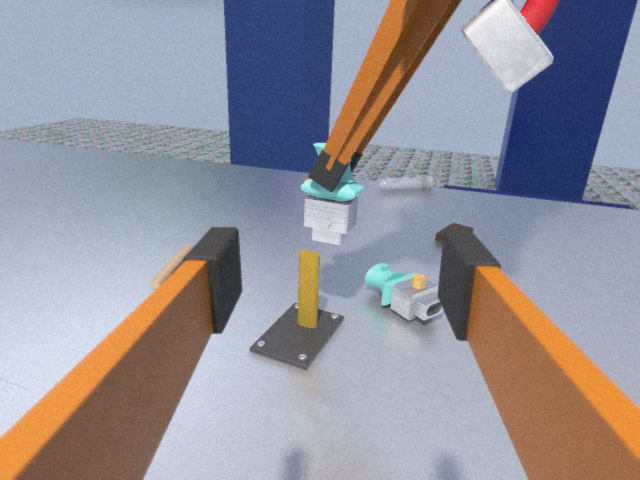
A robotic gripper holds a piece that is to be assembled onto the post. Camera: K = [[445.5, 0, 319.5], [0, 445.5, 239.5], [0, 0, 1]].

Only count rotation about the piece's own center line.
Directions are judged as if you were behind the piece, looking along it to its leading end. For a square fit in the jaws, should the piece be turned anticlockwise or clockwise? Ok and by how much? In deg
0 deg
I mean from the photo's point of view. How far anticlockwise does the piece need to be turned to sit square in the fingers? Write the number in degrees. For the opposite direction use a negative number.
0
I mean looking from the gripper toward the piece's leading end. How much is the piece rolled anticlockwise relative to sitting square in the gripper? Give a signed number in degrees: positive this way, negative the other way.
0
